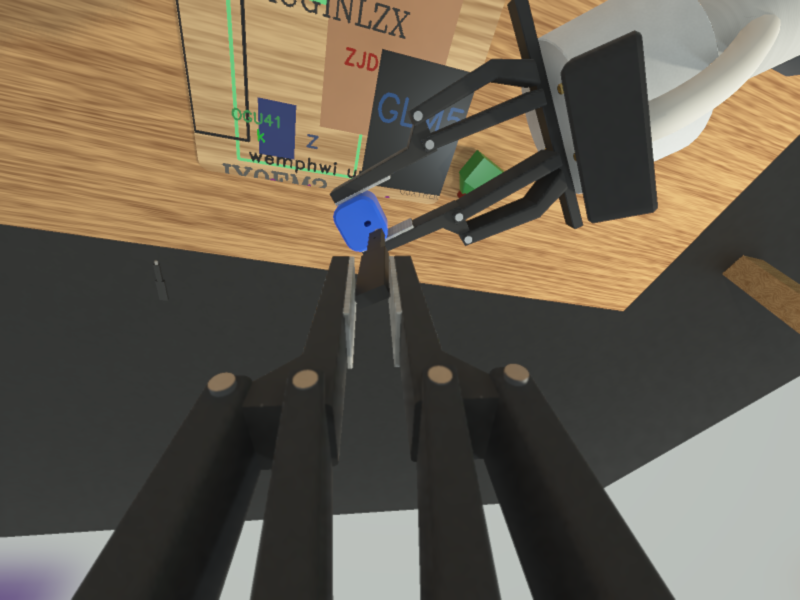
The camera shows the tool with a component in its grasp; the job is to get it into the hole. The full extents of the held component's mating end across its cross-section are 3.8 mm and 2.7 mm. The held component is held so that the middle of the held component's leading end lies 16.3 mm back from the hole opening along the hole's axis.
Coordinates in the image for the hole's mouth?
[367, 223]

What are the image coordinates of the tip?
[377, 231]

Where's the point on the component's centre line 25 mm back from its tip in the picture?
[376, 247]

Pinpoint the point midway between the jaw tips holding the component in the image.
[372, 280]

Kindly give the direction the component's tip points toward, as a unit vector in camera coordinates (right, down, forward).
[-0.03, -0.45, 0.89]

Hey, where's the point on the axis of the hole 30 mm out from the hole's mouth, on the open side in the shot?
[364, 239]

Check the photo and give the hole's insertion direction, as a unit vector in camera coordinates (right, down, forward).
[-0.03, -0.44, 0.90]

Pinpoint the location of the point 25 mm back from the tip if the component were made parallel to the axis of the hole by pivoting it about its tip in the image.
[376, 246]

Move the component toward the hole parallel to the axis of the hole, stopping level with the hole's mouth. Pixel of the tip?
[378, 223]

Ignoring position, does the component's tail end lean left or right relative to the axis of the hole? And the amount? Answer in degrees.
0°

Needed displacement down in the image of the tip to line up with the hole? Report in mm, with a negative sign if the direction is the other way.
0.3

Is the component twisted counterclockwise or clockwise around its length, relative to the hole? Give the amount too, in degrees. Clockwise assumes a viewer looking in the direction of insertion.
Hard to tell from this view: somewhere between 27° clockwise and 8° counterclockwise. A closer look or another angle would help.

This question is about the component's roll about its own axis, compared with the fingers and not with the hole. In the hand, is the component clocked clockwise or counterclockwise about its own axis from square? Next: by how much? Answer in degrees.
Unclear from this view: somewhere between 4° clockwise and 32° counterclockwise. A closer look or another angle would help.
